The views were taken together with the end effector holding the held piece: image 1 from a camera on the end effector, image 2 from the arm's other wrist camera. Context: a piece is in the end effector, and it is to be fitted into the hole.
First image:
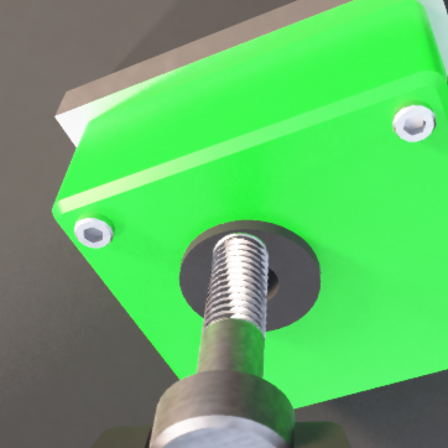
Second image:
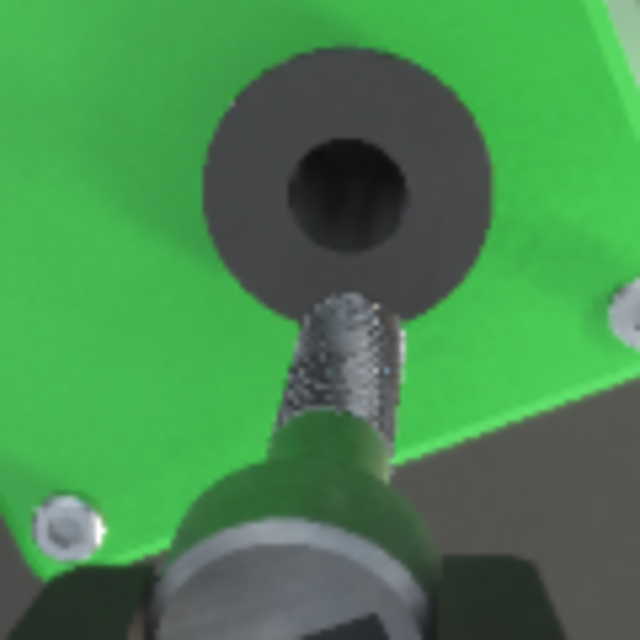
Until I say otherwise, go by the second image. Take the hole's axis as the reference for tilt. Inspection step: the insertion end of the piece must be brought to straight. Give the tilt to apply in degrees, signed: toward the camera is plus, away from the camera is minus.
-4.1°

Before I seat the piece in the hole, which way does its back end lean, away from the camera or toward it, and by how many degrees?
Away from the camera, by 4.1 degrees.

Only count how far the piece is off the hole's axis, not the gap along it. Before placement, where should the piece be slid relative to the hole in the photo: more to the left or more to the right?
It should be slid more to the left.

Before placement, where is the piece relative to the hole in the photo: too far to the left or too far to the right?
It's too far to the right.

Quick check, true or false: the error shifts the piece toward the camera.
False

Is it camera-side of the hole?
No.
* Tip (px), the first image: (241, 254)
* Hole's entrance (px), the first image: (250, 283)
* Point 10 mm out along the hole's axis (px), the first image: (246, 332)
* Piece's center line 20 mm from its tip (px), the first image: (231, 355)
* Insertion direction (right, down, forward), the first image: [0.00, -0.63, 0.78]
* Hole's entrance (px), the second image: (347, 196)
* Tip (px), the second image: (353, 340)
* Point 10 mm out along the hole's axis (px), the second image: (335, 238)
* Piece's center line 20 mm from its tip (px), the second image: (324, 484)
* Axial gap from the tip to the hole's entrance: 4.2 mm
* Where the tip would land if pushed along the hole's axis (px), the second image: (357, 319)
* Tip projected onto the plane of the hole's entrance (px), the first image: (242, 235)

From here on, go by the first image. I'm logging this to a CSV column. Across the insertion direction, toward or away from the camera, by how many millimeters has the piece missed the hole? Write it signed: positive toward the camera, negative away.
9.5

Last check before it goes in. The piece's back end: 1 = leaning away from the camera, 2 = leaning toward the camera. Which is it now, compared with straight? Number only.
2

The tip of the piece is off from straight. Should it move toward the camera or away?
toward
